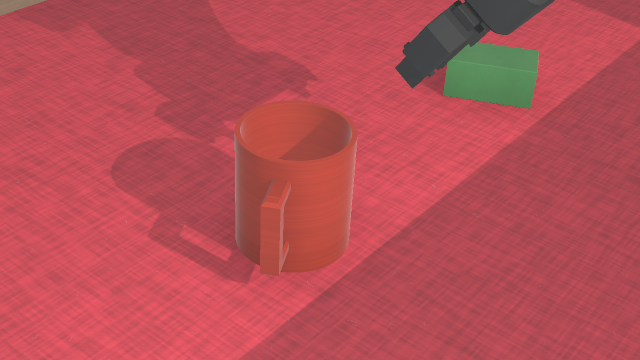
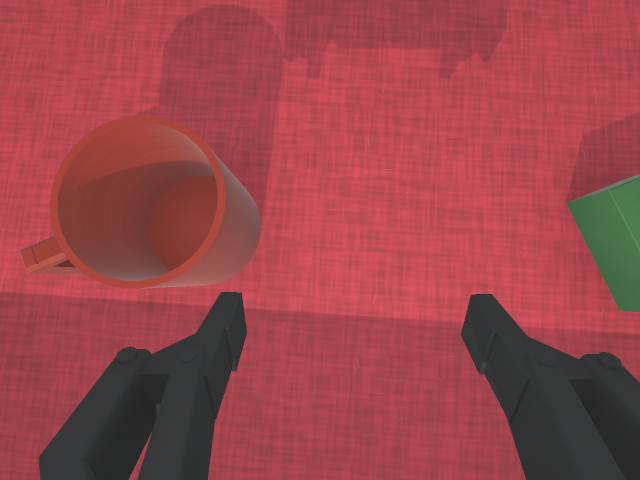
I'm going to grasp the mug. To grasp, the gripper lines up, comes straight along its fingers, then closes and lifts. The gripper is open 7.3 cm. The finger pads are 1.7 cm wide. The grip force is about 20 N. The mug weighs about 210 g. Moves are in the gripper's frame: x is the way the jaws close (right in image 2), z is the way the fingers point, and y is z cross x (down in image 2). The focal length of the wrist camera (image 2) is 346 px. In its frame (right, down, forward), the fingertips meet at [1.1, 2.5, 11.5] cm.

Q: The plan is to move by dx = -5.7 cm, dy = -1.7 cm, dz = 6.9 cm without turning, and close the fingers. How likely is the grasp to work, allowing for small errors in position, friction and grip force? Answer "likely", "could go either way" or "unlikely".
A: likely

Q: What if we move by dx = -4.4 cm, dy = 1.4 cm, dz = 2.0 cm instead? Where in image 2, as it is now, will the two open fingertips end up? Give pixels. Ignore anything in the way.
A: [150, 307] and [331, 309]

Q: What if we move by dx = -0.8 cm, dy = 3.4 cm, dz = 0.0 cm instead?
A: [234, 381] and [427, 384]

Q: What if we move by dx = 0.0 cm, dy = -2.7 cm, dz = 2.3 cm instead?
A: [250, 211] and [457, 212]

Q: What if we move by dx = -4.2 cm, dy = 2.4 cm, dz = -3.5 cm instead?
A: [77, 461] and [338, 466]

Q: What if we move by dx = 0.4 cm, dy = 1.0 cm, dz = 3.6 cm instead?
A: [272, 276] and [440, 278]

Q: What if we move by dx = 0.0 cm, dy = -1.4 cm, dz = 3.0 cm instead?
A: [257, 234] and [445, 235]
